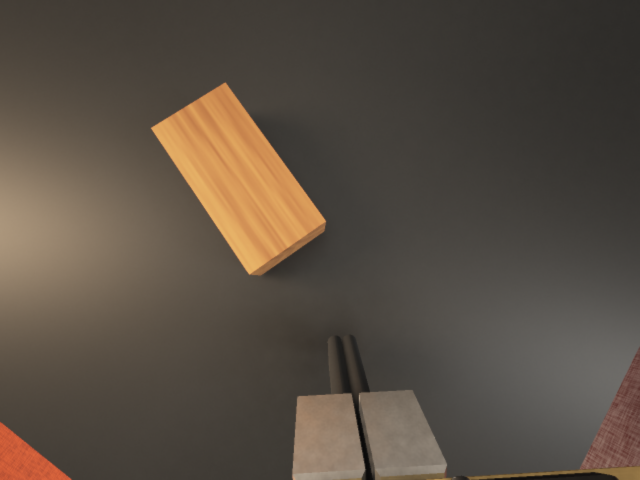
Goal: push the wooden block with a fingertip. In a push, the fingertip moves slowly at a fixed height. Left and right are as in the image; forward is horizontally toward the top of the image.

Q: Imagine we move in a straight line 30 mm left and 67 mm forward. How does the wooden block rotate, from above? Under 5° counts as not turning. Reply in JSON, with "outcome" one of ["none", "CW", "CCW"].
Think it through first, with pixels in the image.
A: The push goes from (341, 349) to (279, 205).
In the image, it goes mostly up.
The center of mass is at (243, 183).
The push's line passes right of the center of mass.
Pushing up, right of the center of mass, turns it counterclockwise.
Answer: {"outcome": "CCW"}
